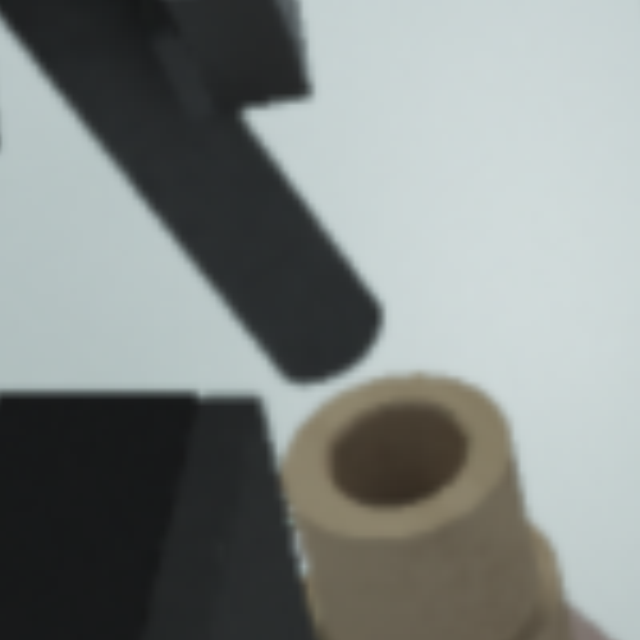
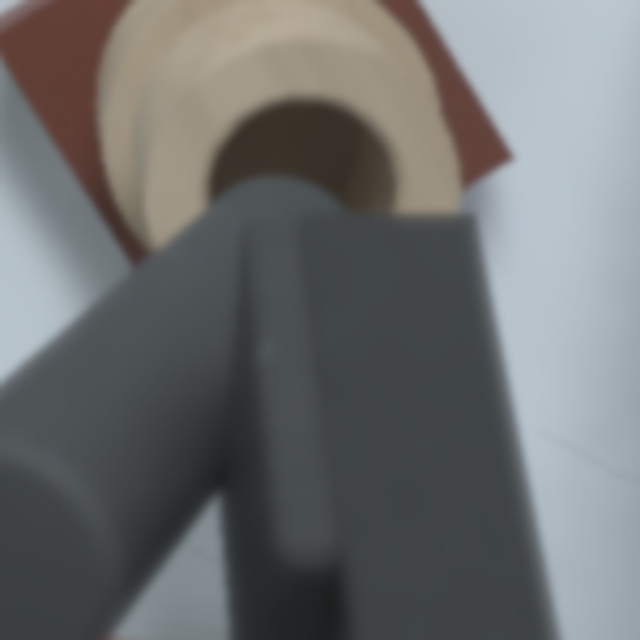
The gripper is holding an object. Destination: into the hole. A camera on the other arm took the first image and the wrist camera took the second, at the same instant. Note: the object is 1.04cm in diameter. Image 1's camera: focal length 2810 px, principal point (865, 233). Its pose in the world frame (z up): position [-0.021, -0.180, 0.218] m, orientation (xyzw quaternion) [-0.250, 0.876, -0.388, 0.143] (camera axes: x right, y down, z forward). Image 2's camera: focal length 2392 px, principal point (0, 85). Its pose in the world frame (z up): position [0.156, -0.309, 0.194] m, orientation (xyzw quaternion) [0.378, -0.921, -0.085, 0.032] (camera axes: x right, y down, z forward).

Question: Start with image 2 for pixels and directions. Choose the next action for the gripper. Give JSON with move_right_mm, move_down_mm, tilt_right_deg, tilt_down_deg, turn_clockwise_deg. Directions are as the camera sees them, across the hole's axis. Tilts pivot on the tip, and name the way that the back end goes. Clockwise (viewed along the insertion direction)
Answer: {"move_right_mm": 3.0, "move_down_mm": -0.6, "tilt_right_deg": 18, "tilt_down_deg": 1, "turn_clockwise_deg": 0}
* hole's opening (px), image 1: (397, 453)
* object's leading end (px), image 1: (333, 343)
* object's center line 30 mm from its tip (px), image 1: (145, 95)
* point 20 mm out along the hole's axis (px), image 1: (357, 286)
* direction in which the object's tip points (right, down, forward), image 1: [0.37, 0.67, 0.65]
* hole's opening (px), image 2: (302, 194)
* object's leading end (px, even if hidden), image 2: (280, 261)
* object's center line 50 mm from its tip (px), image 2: (11, 546)
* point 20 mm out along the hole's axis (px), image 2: (344, 274)
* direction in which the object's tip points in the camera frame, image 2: [0.32, -0.16, 0.93]
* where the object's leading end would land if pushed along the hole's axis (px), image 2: (256, 204)
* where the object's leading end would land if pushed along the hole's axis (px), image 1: (363, 463)
